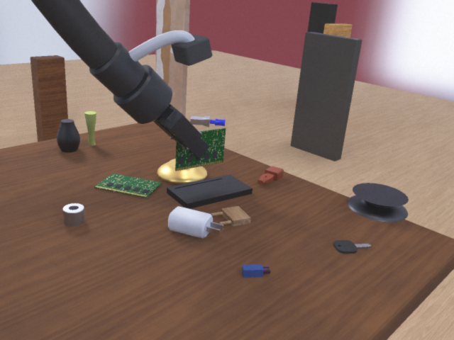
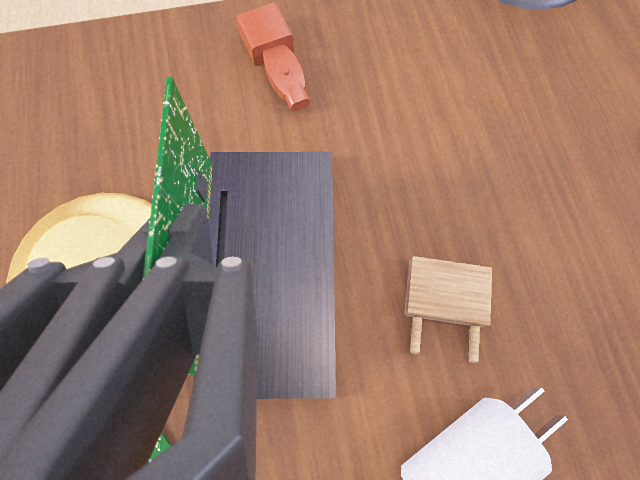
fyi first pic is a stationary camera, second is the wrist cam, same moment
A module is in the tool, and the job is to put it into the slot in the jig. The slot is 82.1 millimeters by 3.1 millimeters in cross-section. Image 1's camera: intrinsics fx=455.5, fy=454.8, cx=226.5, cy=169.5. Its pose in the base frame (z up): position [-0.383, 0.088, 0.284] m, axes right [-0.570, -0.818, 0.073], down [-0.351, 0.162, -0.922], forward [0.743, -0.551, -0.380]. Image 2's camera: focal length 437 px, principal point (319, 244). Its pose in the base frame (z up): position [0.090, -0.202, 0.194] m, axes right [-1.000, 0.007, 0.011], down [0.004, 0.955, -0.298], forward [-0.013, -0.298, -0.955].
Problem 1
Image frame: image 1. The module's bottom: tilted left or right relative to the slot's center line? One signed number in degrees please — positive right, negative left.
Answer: 0
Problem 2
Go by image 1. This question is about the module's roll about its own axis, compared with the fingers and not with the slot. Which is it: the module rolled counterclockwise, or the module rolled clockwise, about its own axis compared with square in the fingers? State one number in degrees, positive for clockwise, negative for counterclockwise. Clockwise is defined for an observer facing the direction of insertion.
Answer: 0
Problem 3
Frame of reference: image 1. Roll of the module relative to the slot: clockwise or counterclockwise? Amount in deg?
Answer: 0 degrees
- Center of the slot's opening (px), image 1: (199, 183)
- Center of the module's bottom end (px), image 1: (199, 166)
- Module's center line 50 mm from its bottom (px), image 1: (201, 133)
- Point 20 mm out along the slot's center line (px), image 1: (199, 170)
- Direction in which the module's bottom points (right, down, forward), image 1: [-0.08, 0.92, 0.38]
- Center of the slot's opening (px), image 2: (218, 277)
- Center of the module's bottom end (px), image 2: (203, 262)
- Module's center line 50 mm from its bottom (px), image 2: (159, 212)
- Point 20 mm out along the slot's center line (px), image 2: (207, 266)
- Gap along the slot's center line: 26.4 mm
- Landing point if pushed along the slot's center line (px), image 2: (218, 278)
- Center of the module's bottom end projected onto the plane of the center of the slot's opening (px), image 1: (199, 183)
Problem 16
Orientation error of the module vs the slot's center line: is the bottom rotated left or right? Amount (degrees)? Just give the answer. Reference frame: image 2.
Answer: 0 degrees
